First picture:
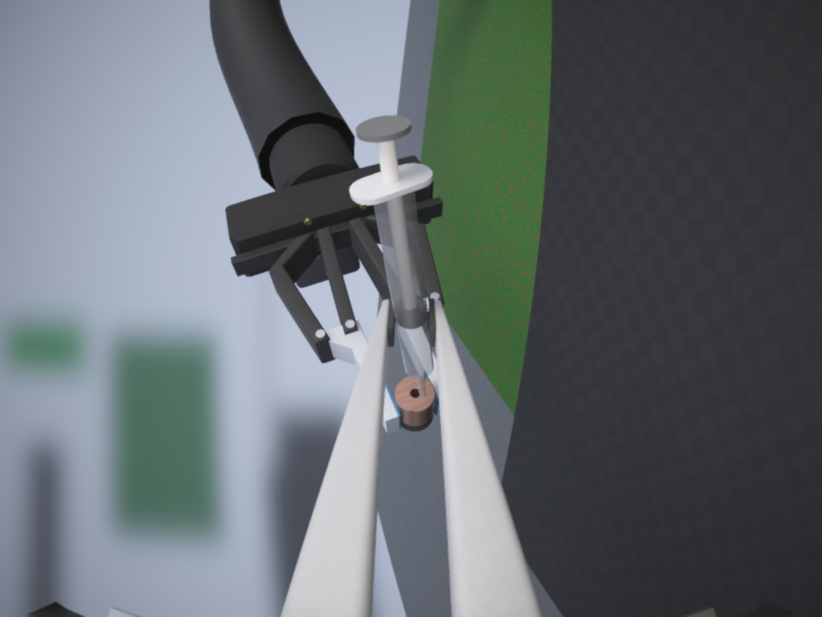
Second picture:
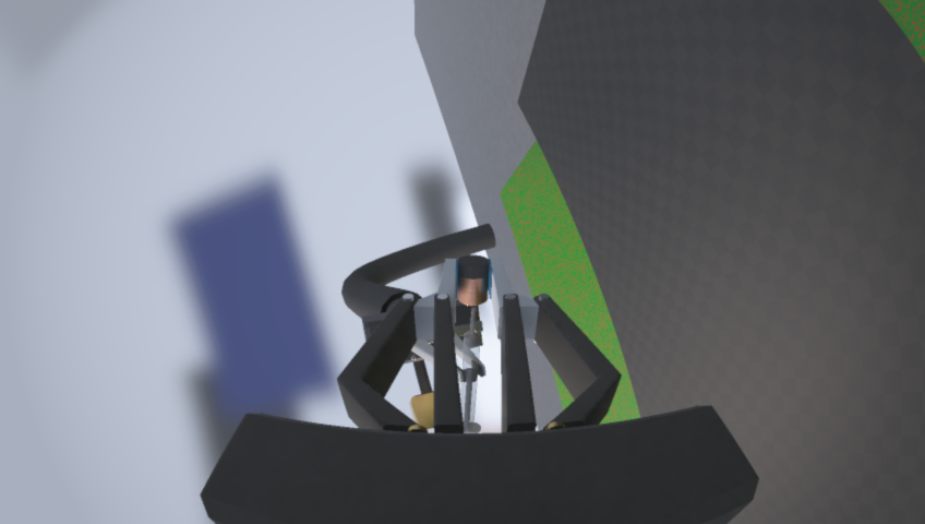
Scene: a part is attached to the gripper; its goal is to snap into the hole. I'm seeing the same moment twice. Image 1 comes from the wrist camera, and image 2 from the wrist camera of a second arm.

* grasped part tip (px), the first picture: (423, 394)
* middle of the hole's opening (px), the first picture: (415, 393)
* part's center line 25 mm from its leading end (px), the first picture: (417, 356)
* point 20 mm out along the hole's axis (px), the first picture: (415, 371)
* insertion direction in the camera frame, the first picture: [0.00, 0.60, 0.80]
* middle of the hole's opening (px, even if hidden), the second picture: (472, 298)
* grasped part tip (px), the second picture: (474, 308)
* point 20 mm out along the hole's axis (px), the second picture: (472, 327)
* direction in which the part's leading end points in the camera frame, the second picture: [0.05, -0.97, -0.22]
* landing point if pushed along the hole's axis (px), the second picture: (474, 293)
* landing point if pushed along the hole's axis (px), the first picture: (422, 403)
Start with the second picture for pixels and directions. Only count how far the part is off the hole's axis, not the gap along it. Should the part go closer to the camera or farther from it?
Closer
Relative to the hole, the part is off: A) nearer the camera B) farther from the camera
B
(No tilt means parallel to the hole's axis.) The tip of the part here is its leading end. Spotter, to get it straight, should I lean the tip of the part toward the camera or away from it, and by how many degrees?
Toward the camera, 9°
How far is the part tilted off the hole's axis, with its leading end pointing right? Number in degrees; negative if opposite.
2
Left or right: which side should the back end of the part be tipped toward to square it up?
Right
